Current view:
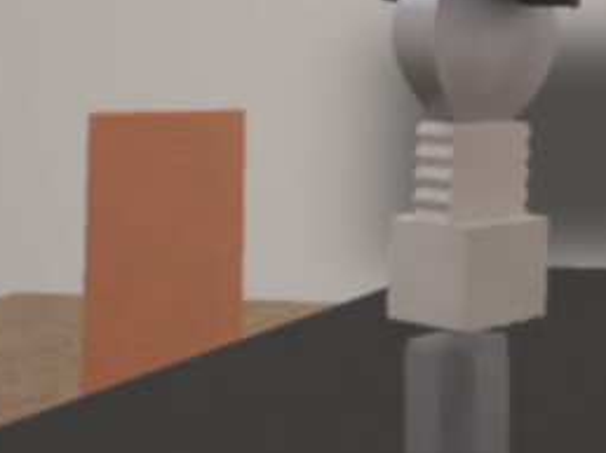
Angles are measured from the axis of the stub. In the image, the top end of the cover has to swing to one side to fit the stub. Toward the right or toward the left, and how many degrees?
Toward the left, 3°

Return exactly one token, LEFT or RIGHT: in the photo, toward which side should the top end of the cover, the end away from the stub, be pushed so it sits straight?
LEFT

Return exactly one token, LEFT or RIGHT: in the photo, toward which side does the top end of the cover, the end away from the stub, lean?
RIGHT

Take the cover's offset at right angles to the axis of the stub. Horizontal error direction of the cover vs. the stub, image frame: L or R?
R

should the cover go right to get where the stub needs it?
no
